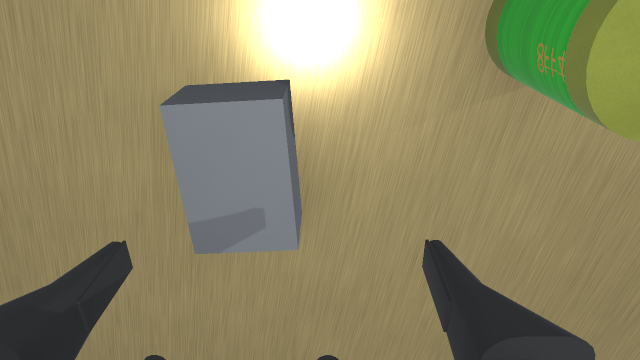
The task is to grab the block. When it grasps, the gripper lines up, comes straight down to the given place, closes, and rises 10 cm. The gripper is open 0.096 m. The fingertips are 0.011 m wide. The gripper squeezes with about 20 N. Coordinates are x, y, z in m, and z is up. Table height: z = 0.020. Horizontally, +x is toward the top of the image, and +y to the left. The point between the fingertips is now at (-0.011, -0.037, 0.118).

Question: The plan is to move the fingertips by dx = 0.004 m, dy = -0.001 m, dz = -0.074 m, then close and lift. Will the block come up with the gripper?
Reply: No
